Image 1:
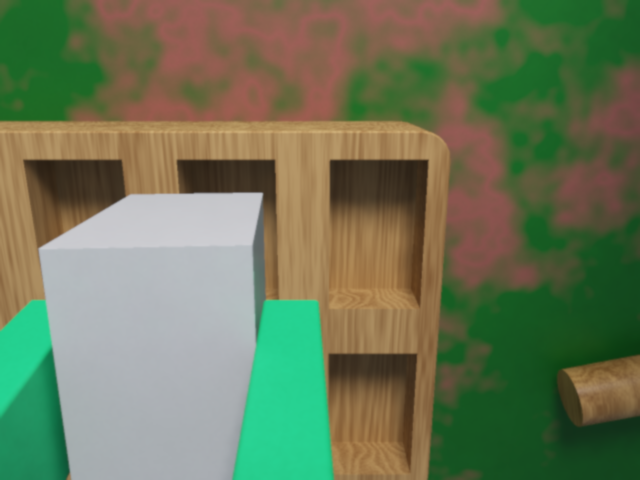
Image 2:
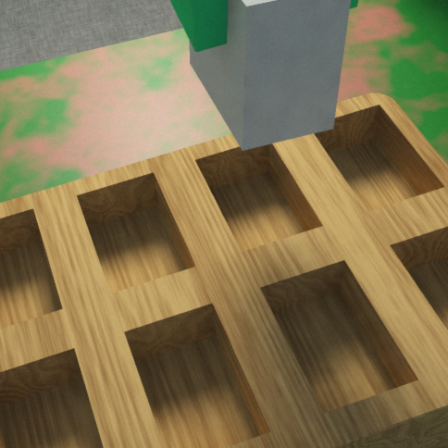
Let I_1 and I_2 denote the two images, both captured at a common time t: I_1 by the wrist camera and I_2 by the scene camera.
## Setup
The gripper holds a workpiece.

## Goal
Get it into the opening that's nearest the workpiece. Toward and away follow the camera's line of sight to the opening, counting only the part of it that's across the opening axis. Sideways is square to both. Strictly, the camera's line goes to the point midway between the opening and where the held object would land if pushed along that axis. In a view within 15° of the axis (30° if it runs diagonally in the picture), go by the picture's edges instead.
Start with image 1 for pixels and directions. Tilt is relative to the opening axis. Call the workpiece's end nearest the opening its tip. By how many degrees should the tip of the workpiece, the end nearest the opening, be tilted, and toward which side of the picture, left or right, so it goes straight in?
3° to the right
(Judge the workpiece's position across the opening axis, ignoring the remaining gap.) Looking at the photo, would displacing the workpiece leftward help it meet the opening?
Yes
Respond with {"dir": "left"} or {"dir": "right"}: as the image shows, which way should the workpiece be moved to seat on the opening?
{"dir": "left"}
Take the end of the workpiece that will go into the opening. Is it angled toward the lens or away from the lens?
Away from the lens
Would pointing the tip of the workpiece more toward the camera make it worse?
No
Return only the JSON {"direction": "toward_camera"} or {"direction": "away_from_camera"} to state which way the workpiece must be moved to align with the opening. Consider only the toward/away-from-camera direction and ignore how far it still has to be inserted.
{"direction": "toward_camera"}
